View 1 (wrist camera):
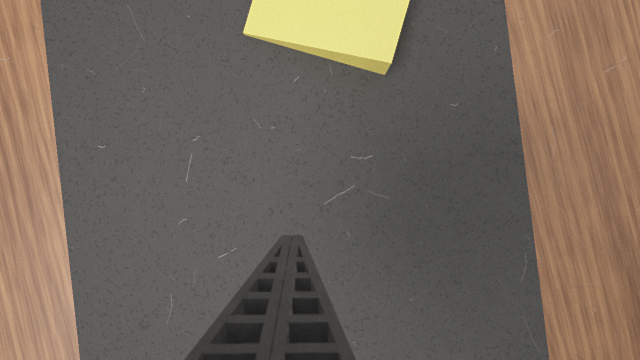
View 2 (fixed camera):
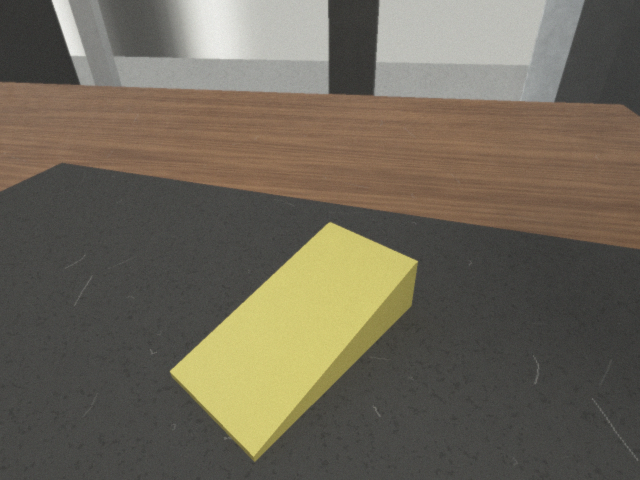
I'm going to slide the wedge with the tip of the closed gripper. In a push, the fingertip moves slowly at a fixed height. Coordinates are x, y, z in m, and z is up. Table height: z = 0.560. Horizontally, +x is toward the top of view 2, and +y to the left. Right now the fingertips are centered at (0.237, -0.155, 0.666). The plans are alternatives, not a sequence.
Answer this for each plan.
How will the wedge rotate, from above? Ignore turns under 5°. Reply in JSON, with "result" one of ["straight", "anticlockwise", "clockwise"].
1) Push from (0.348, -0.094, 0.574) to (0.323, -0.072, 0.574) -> {"result": "straight"}
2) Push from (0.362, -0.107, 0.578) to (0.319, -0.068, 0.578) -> {"result": "straight"}
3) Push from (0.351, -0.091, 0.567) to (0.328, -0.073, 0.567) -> {"result": "straight"}
